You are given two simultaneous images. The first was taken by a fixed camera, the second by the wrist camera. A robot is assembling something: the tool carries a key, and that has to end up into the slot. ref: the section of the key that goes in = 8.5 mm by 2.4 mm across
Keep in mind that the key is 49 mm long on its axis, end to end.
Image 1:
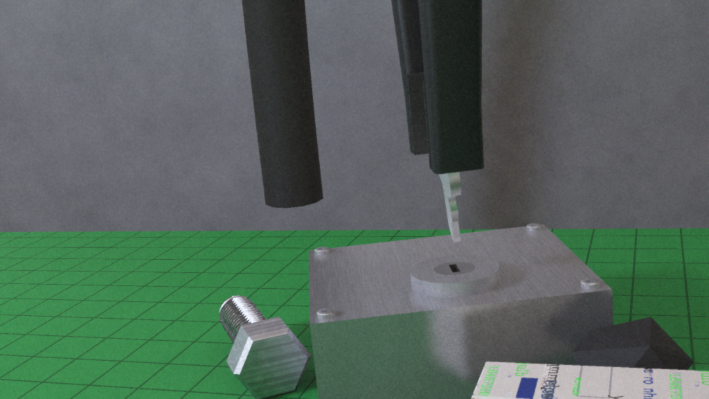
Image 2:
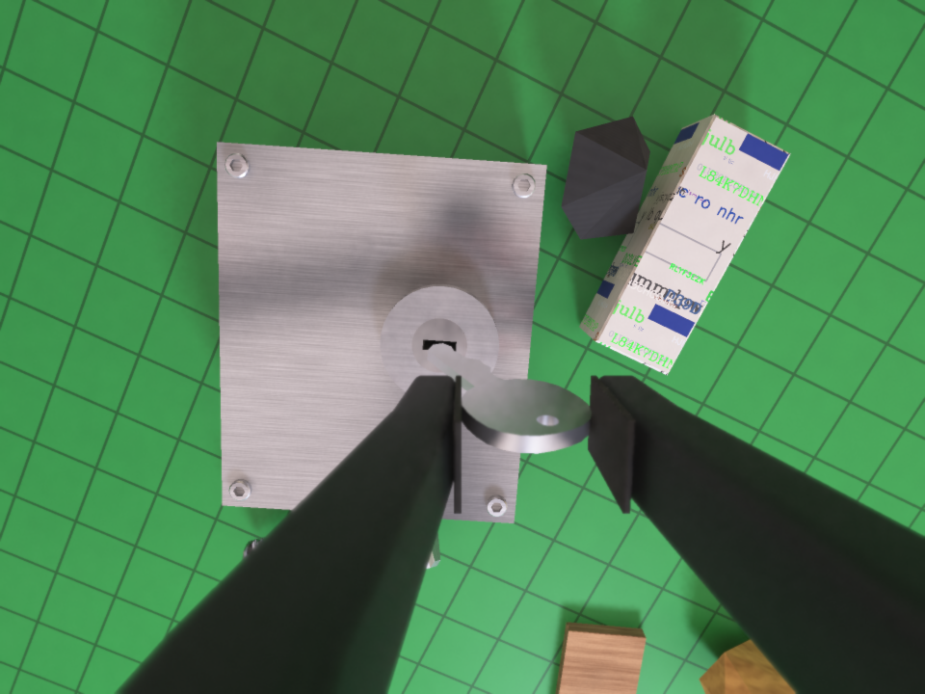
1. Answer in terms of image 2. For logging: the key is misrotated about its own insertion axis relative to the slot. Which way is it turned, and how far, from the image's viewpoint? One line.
counterclockwise 4 degrees

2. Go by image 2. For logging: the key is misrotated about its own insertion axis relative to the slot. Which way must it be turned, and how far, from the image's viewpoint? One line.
clockwise 4 degrees

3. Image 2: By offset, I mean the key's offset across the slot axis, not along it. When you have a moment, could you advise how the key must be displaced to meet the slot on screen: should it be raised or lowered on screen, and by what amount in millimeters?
Lowered, 1.4 mm

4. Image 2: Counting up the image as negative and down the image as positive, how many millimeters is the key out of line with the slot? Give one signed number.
-1.4 mm

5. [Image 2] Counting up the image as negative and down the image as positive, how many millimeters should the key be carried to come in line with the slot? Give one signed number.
+1.4 mm

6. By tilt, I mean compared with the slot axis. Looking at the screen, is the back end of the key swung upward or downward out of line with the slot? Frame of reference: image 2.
downward

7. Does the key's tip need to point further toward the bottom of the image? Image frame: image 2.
Yes

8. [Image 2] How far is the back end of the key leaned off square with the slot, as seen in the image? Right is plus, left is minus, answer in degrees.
29°
